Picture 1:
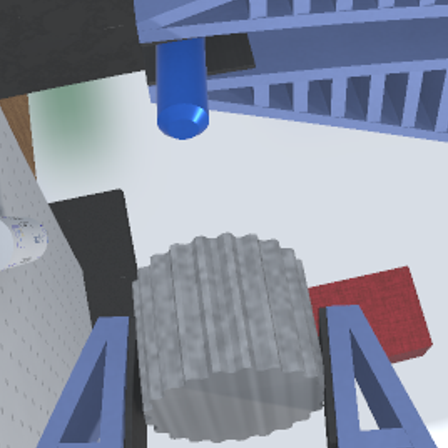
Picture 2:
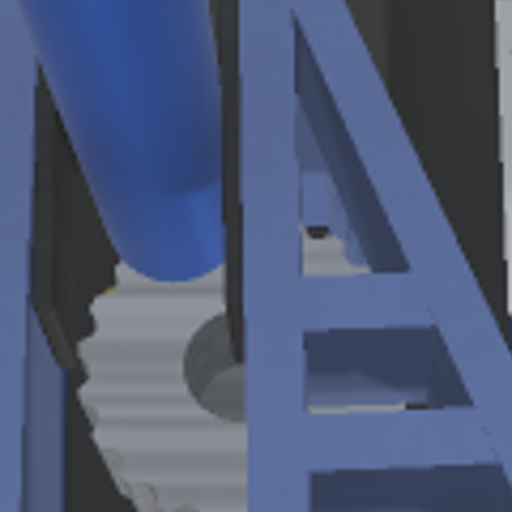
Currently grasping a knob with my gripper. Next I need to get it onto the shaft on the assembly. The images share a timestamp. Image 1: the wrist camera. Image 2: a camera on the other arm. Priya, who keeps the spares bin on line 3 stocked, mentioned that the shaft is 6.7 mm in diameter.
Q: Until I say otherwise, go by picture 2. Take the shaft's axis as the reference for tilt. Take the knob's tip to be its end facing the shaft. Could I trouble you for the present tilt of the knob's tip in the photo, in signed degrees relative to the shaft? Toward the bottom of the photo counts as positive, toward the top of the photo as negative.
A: -3°

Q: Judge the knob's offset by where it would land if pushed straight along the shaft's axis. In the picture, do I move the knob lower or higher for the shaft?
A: Move it higher in the picture.

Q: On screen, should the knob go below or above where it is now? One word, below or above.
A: above

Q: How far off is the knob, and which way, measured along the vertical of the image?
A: 2.9 mm toward the bottom

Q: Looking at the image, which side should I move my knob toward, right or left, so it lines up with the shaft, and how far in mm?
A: Left, 2.4 mm

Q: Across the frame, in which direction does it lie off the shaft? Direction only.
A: right

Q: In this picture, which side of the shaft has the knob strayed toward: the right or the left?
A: It has strayed toward the right.
